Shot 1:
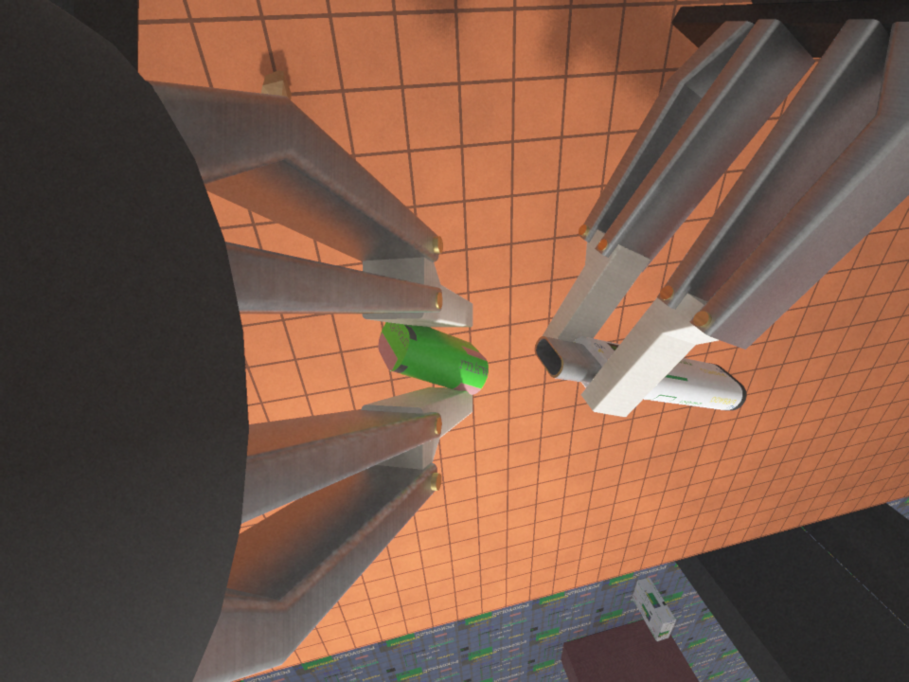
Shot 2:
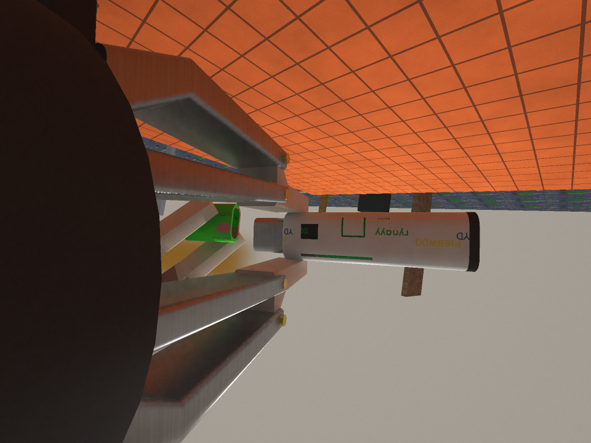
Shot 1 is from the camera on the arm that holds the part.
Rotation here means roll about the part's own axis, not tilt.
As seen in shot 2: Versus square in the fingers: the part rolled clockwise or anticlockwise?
Anticlockwise
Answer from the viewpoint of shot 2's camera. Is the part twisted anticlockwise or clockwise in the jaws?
Anticlockwise
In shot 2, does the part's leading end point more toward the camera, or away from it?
Toward
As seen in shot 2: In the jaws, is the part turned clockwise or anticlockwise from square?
Anticlockwise
